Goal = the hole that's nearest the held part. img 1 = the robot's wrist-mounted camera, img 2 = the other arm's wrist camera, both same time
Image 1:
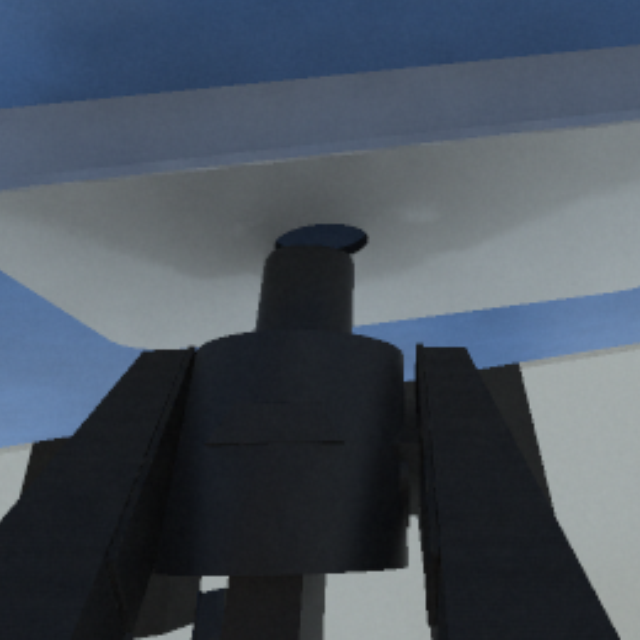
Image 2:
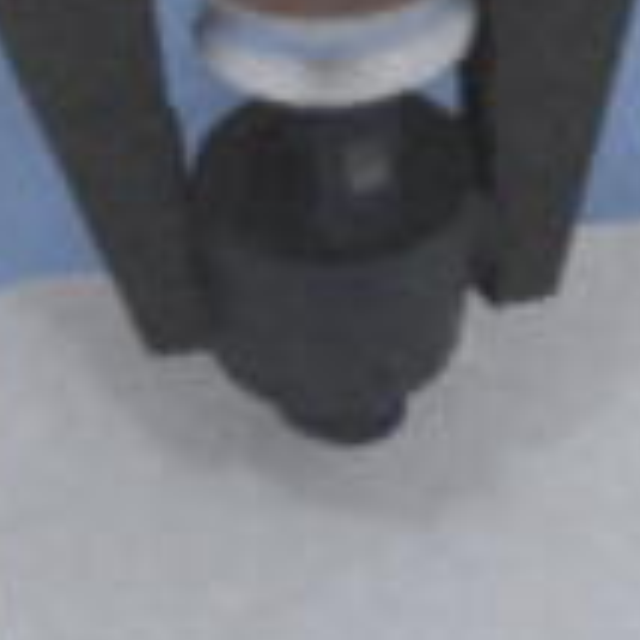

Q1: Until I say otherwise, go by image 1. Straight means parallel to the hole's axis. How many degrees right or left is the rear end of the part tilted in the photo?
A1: 6° left.

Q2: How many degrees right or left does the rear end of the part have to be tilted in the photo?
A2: 6° right.

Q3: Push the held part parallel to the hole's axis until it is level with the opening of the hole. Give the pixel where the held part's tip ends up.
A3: x=309, y=248

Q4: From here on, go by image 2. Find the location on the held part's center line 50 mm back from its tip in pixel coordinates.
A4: x=332, y=145

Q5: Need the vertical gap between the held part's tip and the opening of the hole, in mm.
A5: 3 mm

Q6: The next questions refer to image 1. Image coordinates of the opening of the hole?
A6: x=321, y=243

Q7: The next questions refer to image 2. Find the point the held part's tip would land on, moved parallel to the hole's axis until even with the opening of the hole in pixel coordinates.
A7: x=330, y=409

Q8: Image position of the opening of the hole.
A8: x=345, y=400

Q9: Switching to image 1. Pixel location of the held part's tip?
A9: x=310, y=261

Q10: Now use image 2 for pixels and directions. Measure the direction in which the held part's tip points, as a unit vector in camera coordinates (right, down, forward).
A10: [0.12, 0.59, 0.80]

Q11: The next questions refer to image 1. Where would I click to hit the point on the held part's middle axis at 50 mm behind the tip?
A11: x=281, y=601

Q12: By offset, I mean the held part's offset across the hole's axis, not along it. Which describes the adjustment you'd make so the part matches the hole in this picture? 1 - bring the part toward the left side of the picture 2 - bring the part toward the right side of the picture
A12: 2

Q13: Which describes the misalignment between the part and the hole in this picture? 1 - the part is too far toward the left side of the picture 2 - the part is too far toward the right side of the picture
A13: 1

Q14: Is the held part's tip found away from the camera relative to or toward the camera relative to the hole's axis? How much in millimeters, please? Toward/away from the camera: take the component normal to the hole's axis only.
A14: Away, 2 mm

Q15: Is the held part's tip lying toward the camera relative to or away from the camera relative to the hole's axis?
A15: Away

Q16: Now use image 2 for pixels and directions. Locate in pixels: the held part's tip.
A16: x=332, y=398

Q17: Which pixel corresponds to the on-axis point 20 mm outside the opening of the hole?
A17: x=360, y=310

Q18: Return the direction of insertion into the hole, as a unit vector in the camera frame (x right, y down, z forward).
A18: [0.01, 0.60, 0.80]

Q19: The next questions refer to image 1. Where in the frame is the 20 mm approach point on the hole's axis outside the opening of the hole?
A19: x=325, y=349
